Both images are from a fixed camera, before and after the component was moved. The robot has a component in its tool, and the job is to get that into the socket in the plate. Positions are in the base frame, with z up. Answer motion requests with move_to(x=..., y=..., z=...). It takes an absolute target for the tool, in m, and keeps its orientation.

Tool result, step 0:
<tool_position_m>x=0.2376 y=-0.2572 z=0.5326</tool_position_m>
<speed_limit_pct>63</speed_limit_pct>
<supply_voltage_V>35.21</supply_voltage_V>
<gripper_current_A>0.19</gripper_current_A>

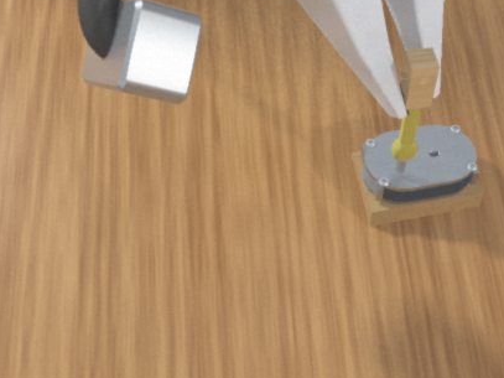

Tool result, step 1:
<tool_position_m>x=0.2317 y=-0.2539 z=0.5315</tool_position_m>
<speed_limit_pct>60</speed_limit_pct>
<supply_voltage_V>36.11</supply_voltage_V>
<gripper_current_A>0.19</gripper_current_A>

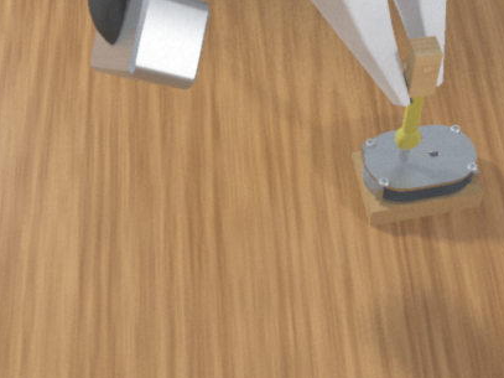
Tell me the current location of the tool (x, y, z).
x=0.2317 y=-0.2539 z=0.5315
